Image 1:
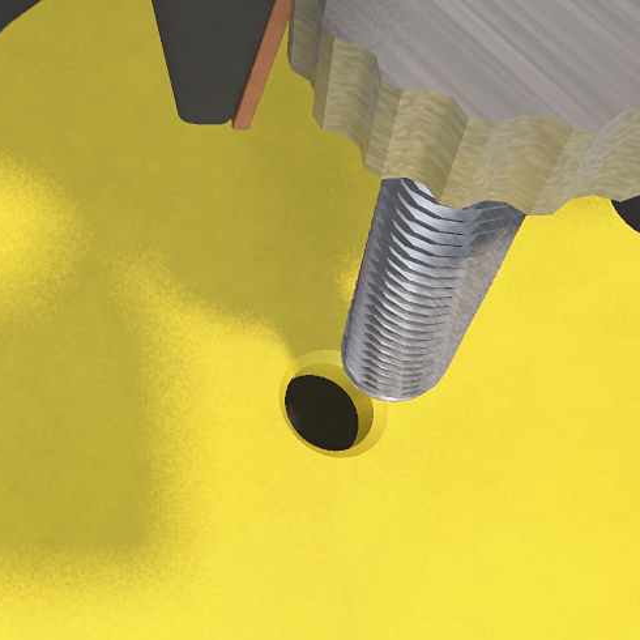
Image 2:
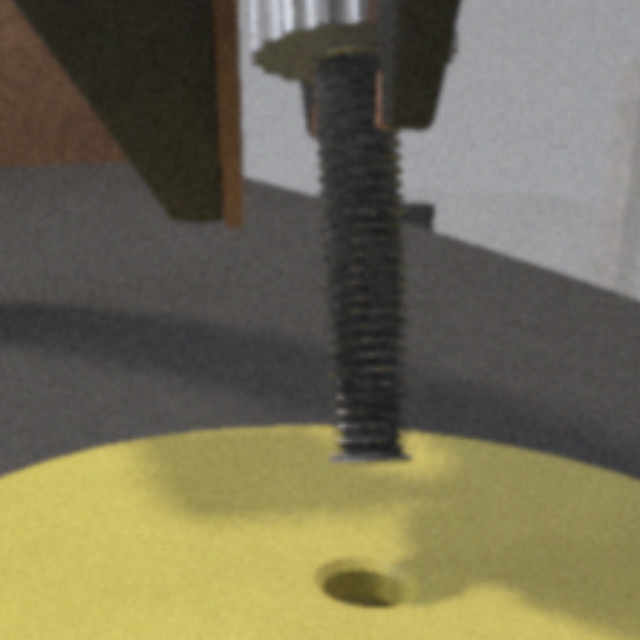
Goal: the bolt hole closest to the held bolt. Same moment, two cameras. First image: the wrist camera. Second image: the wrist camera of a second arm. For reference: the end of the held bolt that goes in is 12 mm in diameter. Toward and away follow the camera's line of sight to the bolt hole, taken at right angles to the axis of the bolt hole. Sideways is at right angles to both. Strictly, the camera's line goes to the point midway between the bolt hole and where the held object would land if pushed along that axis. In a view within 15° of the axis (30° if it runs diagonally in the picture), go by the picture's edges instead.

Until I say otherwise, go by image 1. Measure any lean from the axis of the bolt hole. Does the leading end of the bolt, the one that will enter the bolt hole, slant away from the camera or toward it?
away
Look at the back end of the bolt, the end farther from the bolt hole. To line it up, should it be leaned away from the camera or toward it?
Away
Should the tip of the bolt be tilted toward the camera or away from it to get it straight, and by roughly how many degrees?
Toward the camera, 17°
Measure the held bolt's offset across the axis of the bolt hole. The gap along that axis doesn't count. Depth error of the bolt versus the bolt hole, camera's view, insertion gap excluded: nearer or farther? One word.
nearer
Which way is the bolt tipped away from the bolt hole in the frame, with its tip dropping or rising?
dropping
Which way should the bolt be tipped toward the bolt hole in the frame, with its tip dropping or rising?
rising
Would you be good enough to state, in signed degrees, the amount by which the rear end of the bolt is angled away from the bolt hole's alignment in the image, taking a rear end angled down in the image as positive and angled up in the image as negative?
-12°
